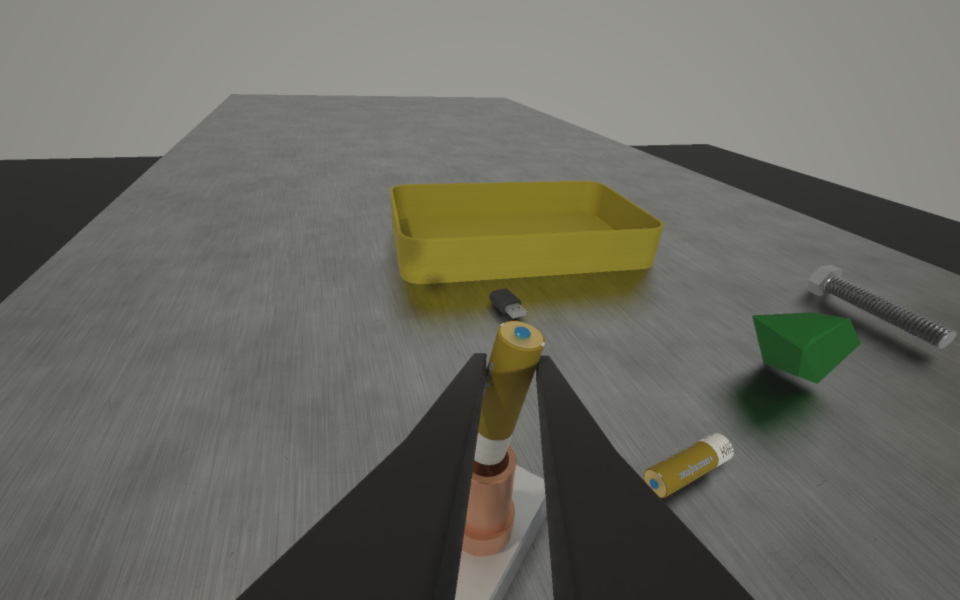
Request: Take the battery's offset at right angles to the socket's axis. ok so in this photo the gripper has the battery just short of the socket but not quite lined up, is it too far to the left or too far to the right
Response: too far to the left
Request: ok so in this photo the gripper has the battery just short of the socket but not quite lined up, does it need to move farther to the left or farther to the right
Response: farther to the right
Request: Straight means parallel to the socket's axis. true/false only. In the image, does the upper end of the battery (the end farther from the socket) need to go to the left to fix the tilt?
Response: true
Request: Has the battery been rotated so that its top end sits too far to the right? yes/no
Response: yes
